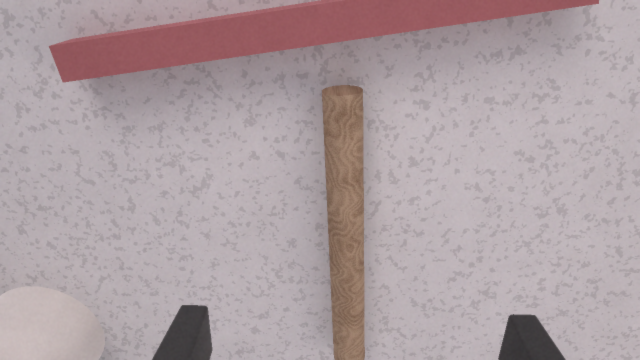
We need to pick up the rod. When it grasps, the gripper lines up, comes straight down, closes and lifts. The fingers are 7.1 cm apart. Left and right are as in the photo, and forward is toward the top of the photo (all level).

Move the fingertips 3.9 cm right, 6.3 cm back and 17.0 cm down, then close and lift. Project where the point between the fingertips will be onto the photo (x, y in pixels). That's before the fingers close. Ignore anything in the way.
(401, 213)

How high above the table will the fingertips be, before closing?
0.9 cm

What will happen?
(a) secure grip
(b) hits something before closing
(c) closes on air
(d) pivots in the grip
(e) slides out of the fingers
b

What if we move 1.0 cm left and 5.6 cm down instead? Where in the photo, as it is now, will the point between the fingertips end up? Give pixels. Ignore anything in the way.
(320, 217)

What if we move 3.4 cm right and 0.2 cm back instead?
(494, 341)
